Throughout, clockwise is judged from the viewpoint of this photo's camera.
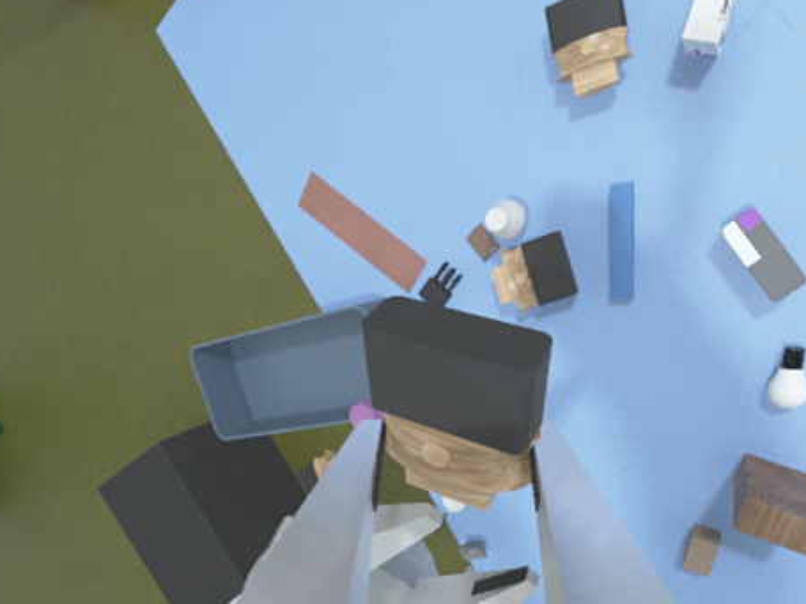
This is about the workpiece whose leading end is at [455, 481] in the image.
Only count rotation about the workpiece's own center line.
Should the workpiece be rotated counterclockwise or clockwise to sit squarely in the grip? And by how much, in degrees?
26° counterclockwise
